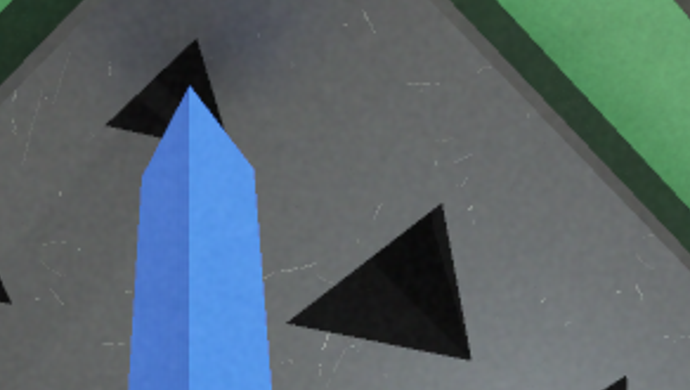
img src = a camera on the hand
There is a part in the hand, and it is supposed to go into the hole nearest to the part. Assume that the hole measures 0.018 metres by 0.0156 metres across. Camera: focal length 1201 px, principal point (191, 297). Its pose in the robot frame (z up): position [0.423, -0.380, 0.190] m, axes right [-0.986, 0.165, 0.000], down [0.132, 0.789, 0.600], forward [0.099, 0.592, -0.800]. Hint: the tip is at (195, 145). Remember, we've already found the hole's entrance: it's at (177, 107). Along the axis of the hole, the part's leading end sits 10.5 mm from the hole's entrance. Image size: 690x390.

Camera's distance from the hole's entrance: 16.4 cm
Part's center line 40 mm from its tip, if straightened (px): (195, 342)
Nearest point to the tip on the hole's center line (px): (176, 146)
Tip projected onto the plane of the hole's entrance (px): (194, 106)
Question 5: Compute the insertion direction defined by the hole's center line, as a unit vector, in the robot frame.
[0.00, 0.00, -1.00]
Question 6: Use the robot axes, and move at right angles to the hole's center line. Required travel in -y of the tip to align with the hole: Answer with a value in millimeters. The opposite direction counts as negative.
0
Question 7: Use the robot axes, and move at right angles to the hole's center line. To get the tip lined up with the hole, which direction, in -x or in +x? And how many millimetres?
+x, 2 mm
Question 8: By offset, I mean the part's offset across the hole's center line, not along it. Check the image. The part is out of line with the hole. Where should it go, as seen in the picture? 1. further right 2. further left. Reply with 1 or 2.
2
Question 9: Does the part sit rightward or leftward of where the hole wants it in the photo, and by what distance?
Rightward, 2 mm
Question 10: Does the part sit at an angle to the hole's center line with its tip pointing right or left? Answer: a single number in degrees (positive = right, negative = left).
0
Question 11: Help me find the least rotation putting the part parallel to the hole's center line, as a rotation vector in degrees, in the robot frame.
[0, 0, 0]
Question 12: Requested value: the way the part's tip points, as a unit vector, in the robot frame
[0.00, 0.00, -1.00]
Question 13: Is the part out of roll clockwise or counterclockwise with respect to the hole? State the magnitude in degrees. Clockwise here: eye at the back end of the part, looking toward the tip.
Counterclockwise, 19°
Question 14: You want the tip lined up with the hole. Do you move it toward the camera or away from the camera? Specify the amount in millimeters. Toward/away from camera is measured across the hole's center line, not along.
0 mm
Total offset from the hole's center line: 2 mm
